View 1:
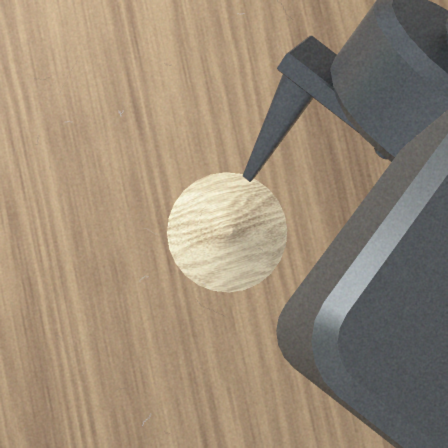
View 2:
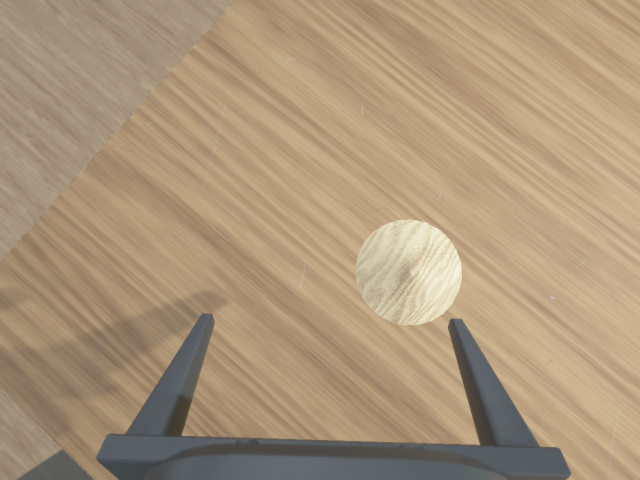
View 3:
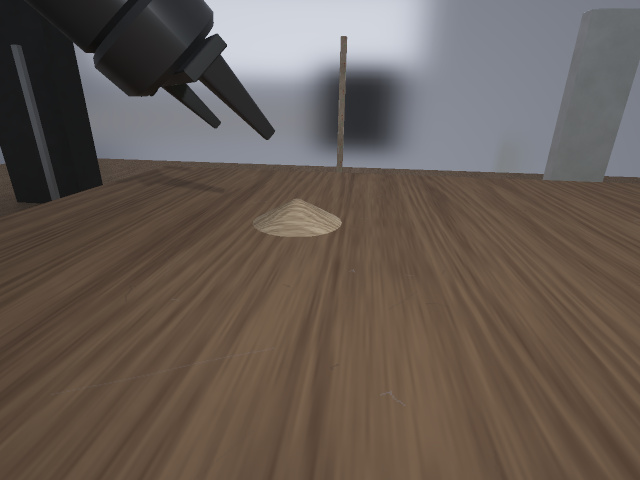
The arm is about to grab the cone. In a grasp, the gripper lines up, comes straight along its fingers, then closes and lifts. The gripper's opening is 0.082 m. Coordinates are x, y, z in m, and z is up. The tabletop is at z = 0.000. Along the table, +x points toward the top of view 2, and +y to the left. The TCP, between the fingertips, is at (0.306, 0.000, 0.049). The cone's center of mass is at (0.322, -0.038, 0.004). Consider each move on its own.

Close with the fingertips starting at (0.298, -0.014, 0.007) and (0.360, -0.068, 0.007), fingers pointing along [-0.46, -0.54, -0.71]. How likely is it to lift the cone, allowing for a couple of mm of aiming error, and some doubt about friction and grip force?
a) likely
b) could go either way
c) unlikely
c

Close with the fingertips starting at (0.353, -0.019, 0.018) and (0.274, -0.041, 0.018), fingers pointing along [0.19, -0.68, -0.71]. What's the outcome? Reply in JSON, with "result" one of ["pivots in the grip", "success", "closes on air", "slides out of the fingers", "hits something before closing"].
{"result": "closes on air"}
